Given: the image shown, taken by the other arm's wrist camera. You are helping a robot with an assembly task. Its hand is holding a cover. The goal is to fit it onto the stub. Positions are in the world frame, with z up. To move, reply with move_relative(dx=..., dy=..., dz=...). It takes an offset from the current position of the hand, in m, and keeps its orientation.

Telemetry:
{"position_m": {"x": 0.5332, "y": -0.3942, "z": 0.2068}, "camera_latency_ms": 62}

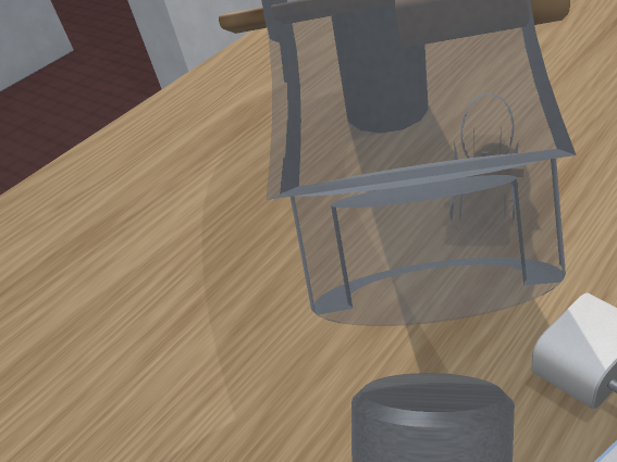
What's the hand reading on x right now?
0.5332
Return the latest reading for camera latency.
62 ms
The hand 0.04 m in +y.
move_relative(dx=0.0000, dy=0.0400, dz=0.0000)
